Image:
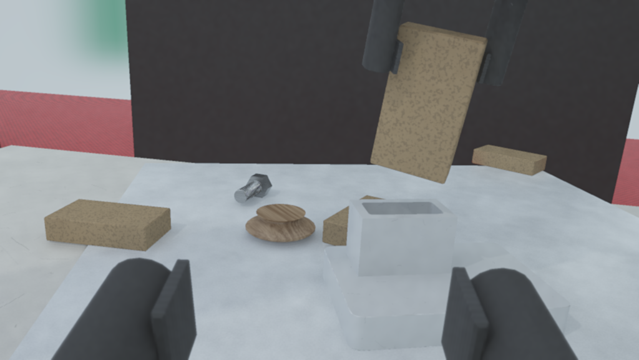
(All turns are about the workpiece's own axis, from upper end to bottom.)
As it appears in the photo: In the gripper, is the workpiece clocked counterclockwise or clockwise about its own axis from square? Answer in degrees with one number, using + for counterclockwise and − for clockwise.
-30.2
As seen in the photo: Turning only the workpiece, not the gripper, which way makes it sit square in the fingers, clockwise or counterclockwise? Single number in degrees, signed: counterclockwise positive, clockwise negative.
30.2
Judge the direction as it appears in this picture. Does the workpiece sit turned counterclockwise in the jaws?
no
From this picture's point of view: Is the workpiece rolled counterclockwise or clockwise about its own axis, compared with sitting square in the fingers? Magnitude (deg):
clockwise, 30.2°
